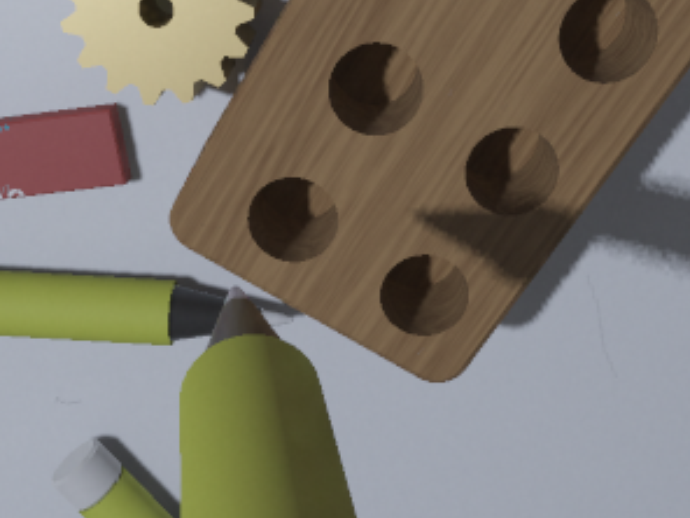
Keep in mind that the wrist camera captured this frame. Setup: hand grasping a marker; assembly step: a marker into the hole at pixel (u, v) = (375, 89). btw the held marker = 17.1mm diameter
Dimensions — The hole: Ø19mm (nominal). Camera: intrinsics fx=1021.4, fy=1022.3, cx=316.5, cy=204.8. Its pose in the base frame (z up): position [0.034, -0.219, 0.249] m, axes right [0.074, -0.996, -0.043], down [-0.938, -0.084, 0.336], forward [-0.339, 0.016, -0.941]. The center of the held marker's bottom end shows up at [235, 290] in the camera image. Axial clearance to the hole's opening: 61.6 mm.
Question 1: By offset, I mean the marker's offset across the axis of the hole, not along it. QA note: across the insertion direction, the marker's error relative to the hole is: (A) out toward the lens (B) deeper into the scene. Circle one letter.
B
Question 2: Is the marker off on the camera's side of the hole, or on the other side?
the other side
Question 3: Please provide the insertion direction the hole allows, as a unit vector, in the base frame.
[0.00, 0.00, -1.00]
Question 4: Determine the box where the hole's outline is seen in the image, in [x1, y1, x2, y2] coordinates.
[328, 42, 423, 135]
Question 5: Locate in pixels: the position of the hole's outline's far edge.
[368, 135]
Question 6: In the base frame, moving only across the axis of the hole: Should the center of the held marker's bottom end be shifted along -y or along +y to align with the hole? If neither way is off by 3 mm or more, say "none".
-y
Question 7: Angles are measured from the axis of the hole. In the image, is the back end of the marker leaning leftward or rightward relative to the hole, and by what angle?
Rightward, 10°
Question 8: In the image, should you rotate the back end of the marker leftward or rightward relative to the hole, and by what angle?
Leftward, 10°
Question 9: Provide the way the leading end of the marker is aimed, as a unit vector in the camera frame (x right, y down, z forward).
[-0.13, -0.34, 0.93]
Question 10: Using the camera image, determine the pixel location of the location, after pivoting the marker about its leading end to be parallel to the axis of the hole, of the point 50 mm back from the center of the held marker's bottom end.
[178, 493]
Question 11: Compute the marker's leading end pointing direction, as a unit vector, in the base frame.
[-0.01, 0.18, -0.98]
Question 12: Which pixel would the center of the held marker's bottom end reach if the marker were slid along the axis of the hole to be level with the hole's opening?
[271, 165]
